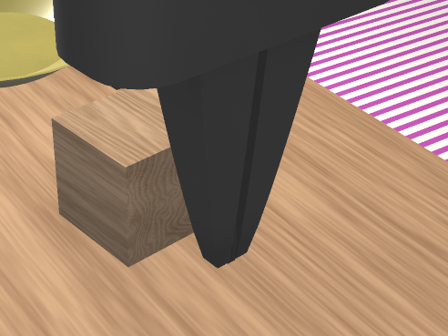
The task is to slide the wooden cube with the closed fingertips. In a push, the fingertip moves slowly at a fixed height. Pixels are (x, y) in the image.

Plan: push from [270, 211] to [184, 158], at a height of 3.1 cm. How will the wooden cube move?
It slides, and turns counterclockwise by about 10° (seen from above).
